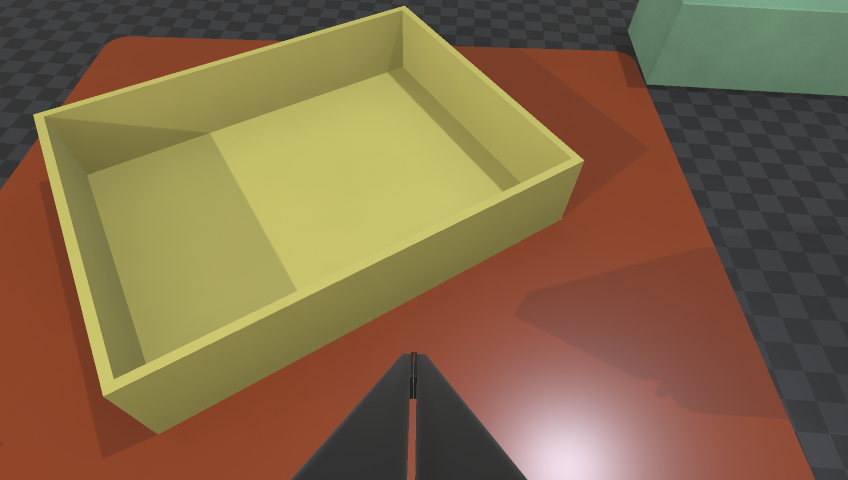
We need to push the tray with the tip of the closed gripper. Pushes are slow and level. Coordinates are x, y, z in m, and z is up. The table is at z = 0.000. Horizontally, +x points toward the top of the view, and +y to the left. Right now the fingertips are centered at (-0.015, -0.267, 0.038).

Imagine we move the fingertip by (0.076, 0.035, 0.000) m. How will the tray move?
It slides along with almost no turn.

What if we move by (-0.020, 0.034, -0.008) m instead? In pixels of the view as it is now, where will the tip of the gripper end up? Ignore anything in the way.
(309, 429)
